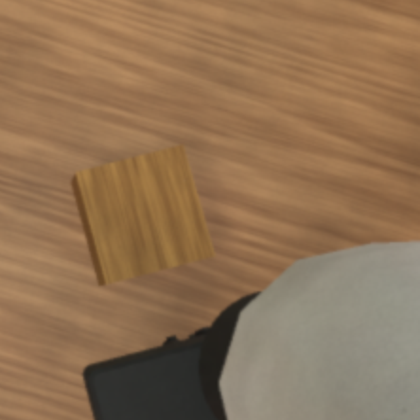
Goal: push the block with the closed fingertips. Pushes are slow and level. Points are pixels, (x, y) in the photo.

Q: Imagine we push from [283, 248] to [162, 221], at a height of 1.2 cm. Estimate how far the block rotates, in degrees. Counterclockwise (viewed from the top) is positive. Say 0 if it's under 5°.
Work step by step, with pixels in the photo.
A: In the photo, it goes mostly left.
The center of mass is at [139, 217].
The push's line passes through the center of mass.
Pushing left, through the center of mass, slides it with almost no turn.
Answer: 0
